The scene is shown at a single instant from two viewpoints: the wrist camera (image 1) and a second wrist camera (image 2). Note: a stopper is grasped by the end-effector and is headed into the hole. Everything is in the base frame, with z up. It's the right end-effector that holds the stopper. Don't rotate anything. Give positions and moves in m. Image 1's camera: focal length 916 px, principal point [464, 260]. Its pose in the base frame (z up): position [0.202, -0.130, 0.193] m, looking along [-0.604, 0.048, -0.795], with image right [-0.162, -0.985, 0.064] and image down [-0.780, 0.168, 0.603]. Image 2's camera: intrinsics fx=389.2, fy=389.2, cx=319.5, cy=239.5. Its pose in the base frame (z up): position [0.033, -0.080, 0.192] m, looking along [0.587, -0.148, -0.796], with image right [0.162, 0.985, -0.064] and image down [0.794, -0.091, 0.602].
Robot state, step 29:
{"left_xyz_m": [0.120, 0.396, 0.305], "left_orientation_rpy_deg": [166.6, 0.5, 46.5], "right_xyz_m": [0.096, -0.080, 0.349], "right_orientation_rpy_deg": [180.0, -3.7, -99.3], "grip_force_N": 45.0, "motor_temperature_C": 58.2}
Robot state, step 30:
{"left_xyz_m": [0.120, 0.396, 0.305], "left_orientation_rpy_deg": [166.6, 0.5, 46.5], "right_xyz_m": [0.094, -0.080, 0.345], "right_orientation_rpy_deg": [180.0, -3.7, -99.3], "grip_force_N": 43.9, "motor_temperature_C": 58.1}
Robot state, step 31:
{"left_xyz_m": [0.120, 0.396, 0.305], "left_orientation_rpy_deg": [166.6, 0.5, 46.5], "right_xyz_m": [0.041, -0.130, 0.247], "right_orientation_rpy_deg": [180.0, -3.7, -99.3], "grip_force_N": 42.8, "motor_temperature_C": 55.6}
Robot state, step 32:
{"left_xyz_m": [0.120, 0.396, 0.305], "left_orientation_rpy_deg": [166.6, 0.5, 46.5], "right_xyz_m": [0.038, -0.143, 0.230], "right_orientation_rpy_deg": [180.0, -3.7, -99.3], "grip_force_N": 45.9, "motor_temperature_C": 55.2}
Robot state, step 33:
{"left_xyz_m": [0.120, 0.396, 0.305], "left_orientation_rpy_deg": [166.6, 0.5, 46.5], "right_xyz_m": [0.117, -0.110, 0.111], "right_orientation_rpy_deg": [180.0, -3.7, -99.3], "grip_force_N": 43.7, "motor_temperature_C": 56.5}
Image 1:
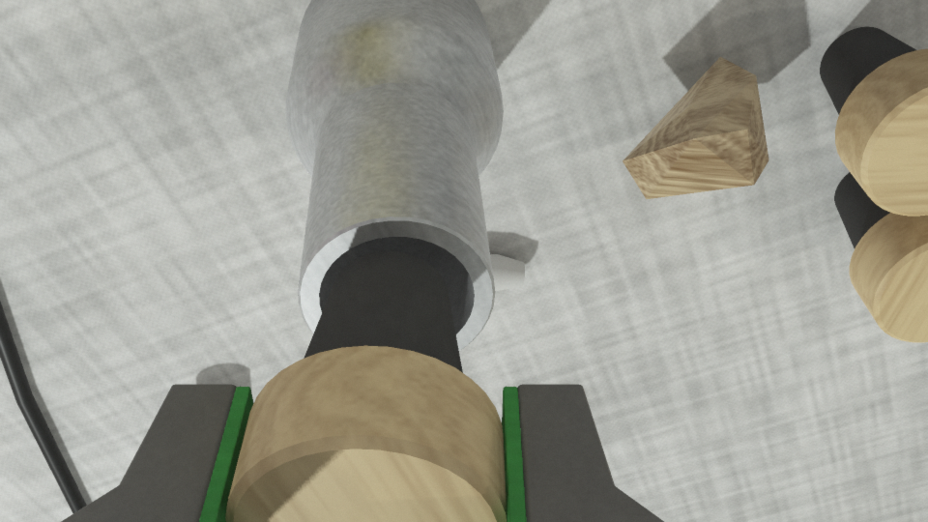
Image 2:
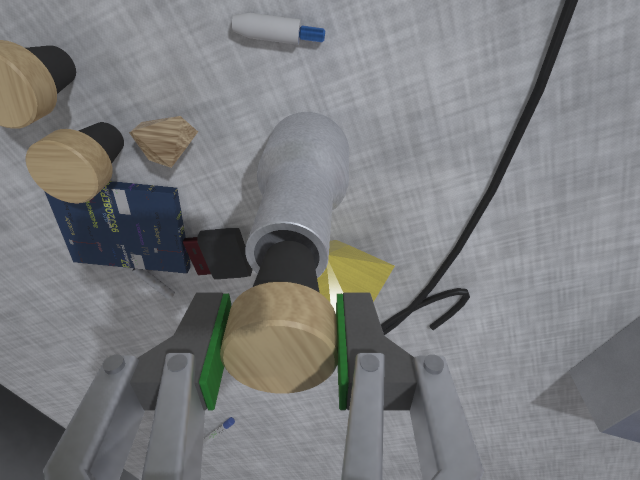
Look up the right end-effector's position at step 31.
[0.041, -0.130, 0.247]

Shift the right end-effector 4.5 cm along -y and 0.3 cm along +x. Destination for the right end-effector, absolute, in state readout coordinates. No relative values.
[0.120, -0.155, 0.111]

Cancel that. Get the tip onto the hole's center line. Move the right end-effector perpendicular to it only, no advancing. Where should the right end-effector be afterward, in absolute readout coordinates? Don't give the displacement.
[0.116, -0.111, 0.111]
